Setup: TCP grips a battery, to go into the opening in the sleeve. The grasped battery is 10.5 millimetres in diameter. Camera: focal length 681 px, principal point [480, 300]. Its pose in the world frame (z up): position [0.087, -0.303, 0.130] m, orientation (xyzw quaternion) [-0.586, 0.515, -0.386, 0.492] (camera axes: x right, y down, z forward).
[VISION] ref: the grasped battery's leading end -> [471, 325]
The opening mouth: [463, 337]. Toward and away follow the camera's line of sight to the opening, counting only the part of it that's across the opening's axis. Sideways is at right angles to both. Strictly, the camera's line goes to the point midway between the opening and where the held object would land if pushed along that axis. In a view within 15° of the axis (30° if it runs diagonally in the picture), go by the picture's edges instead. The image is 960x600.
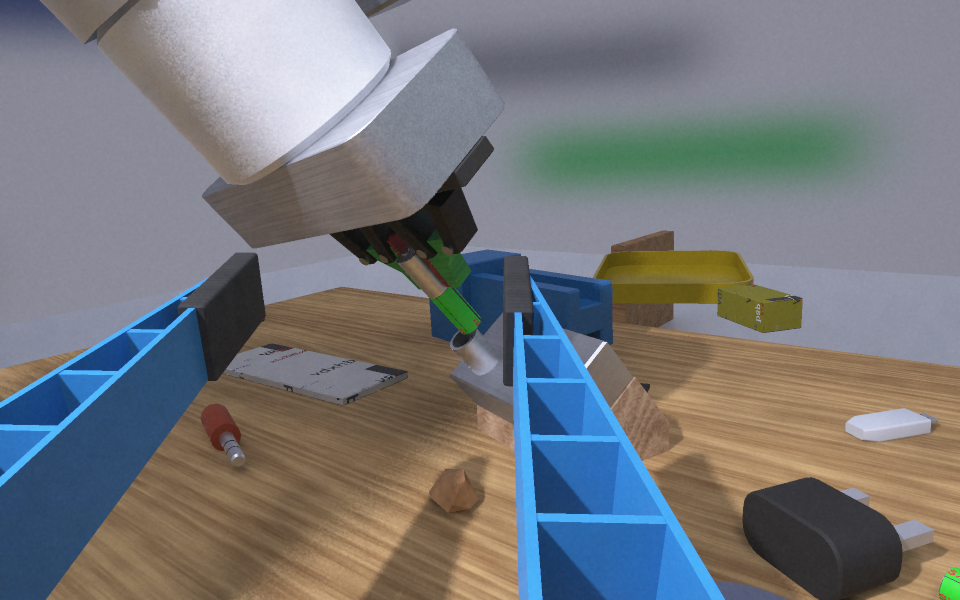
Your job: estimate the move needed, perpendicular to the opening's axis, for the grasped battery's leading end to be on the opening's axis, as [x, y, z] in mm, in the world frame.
[-0.9, 4.9, -3.4]
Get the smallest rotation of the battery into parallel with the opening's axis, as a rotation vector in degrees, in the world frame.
[0, 1, -1]
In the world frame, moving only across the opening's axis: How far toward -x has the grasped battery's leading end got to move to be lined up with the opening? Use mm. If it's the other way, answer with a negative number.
0.9
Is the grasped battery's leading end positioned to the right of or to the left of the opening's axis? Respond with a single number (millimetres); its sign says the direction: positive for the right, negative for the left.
6.0
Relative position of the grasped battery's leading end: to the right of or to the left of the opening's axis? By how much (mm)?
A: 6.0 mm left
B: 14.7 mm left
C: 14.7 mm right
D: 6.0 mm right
D
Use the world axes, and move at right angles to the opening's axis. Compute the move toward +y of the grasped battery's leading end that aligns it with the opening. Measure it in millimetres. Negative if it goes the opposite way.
4.9
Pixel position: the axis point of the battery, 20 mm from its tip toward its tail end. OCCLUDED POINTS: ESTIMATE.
[443, 294]
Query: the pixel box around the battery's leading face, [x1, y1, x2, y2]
[461, 316, 481, 334]
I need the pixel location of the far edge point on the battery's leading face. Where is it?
[467, 320]
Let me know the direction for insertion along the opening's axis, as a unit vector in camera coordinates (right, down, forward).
[0.57, 0.67, 0.48]
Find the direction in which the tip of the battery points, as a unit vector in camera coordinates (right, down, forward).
[0.56, 0.65, 0.51]
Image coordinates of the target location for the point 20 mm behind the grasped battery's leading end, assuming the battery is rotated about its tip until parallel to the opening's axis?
[443, 293]
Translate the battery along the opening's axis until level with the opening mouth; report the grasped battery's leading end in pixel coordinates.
[474, 328]
